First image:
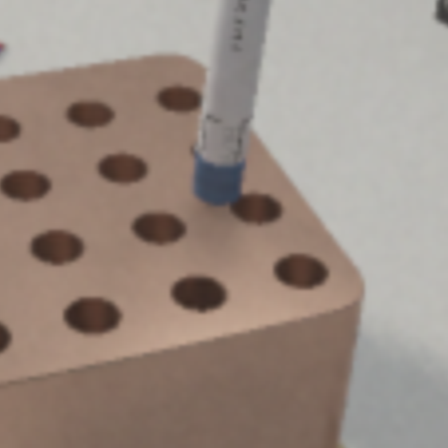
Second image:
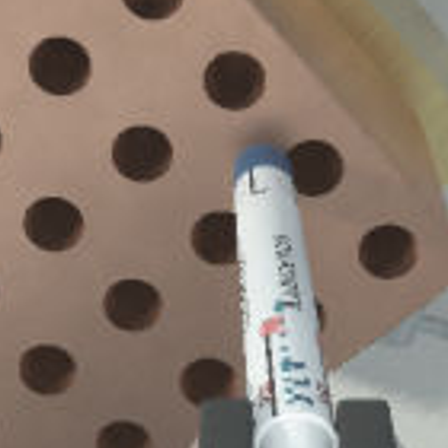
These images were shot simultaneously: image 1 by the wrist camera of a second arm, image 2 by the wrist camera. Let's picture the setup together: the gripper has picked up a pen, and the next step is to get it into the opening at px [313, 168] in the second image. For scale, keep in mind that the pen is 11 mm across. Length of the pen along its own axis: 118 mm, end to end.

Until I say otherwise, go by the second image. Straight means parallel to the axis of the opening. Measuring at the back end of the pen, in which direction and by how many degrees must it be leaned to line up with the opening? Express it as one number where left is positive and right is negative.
+3°

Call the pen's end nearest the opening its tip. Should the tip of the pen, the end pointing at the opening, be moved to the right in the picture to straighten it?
Yes

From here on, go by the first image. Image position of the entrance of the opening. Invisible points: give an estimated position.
(256, 208)

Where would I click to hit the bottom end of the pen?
(215, 193)

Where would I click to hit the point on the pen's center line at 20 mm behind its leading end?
(226, 119)

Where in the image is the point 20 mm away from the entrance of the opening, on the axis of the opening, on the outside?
(264, 133)

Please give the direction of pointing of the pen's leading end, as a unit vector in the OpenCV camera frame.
[-0.11, 0.88, 0.47]

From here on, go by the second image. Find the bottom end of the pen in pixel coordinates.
(262, 169)

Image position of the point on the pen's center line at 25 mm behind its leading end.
(268, 224)

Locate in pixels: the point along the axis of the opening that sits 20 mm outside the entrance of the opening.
(316, 211)

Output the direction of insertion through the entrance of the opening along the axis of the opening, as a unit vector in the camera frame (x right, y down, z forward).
[0.02, -0.34, 0.94]

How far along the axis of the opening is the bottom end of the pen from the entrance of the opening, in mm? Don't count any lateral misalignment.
1.3 mm

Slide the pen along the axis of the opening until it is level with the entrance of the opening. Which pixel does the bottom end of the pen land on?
(262, 166)

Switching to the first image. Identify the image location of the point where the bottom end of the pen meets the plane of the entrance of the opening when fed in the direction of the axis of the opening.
(215, 197)
